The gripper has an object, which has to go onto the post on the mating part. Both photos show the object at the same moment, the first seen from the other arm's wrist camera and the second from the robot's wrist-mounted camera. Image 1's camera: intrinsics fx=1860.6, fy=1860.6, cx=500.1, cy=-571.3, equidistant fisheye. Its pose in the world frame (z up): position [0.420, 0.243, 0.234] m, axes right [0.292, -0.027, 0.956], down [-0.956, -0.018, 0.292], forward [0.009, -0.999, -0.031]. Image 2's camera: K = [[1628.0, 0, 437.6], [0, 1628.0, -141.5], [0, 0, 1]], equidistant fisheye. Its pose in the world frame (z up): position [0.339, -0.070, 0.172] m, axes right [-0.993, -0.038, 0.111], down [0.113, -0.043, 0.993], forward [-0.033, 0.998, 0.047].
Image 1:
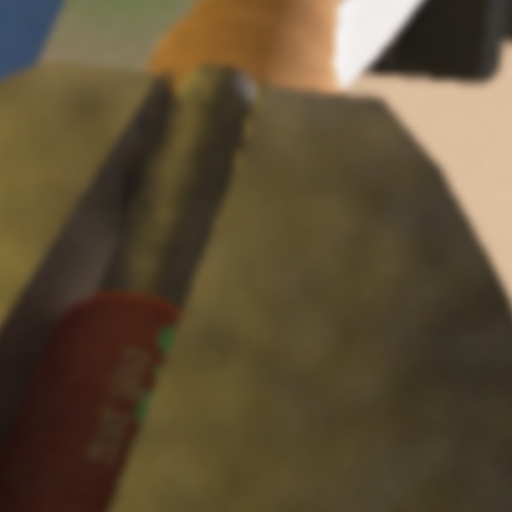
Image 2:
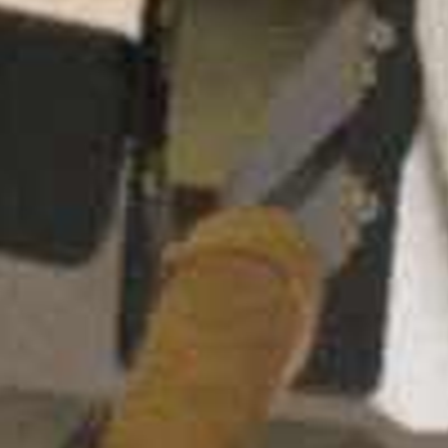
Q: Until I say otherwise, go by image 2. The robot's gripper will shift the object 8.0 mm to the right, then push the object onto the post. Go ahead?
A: Not yet. That move goes the wrong way. Shift the object 8.0 mm to the left. Then guide it straight on.
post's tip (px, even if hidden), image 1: (220, 95)
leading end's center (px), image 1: (212, 189)
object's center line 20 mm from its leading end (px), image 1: (243, 96)
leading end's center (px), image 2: (250, 275)
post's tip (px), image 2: (181, 269)
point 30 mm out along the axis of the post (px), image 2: (143, 340)
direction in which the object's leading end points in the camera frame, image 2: [-0.01, 0.00, 1.00]
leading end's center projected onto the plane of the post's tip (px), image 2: (250, 274)
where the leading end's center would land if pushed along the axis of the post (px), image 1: (211, 191)
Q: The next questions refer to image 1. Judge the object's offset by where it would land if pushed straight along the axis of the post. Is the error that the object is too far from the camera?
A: Yes
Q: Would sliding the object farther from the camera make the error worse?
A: Yes
